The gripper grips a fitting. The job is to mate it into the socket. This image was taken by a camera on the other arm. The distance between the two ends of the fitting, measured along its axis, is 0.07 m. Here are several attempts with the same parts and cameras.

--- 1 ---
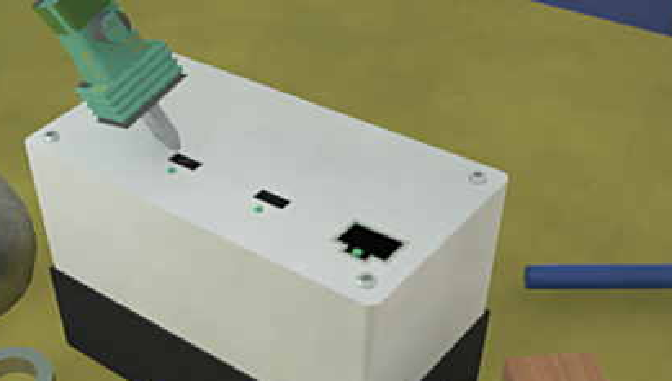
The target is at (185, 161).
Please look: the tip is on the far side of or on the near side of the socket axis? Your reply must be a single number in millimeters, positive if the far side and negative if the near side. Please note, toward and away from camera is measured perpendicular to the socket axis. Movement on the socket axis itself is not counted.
4.2
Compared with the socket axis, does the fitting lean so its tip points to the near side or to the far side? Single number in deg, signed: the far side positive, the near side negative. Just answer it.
-10

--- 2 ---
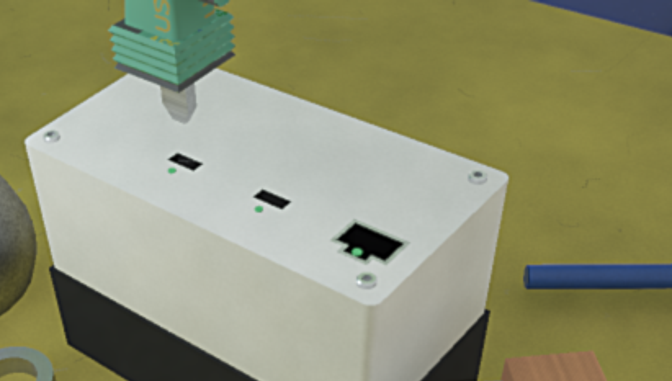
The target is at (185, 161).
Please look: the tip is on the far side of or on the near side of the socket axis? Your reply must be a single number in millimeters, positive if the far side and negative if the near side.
0.0
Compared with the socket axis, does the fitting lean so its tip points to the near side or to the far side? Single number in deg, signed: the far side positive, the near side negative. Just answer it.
0

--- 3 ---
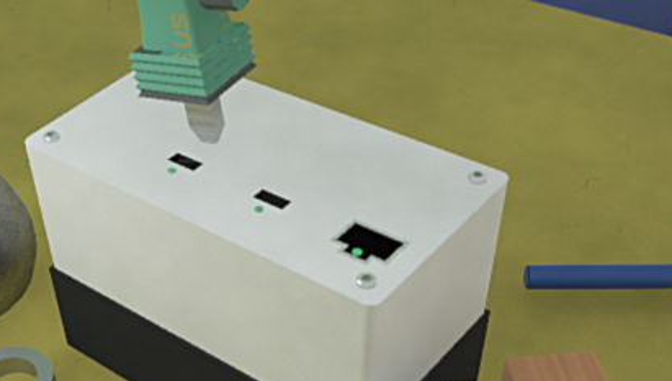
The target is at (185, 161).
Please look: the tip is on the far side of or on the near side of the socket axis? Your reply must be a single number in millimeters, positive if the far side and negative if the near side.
-6.3
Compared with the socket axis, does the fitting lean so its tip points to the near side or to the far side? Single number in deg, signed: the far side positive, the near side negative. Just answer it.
-6

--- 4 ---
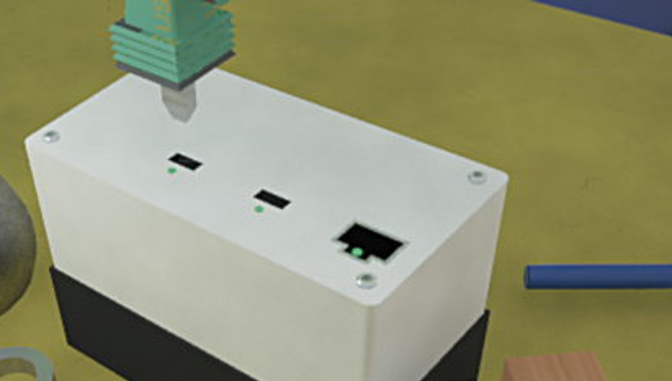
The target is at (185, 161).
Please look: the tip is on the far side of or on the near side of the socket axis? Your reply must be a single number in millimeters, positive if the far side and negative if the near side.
-0.1
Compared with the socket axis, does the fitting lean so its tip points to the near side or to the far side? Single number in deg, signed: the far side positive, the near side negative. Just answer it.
0

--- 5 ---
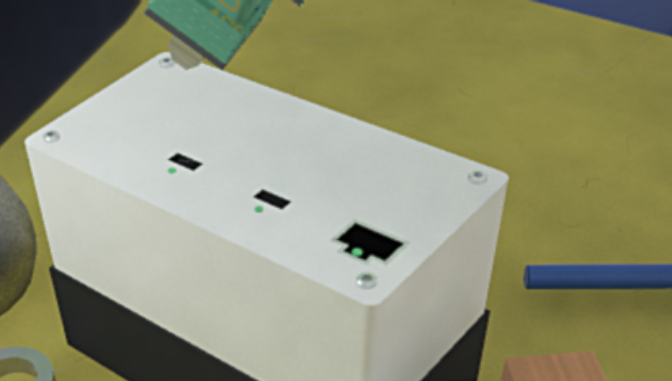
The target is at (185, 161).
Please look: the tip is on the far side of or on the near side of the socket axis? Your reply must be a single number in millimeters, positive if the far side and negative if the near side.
-3.1
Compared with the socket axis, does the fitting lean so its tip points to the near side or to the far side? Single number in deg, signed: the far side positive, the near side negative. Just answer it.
22

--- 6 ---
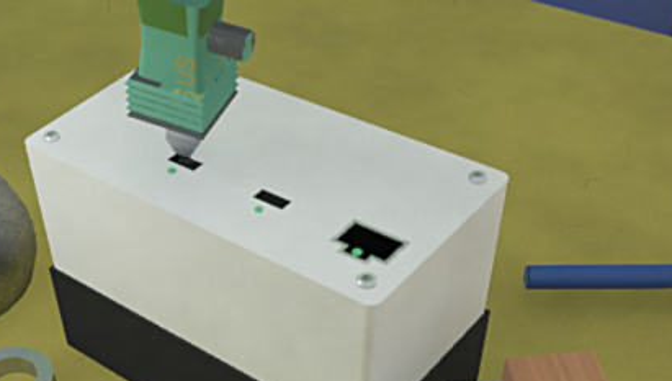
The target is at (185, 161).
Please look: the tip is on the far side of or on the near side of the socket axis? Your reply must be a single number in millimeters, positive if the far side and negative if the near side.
2.7
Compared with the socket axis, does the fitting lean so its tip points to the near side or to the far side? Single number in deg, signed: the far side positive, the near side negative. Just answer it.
8

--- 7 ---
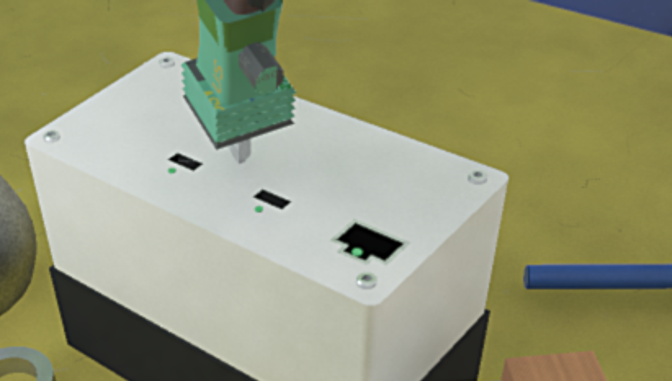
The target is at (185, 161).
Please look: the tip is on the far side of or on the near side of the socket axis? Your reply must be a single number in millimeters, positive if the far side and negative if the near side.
-1.5
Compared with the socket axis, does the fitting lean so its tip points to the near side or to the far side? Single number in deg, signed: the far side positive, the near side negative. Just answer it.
10
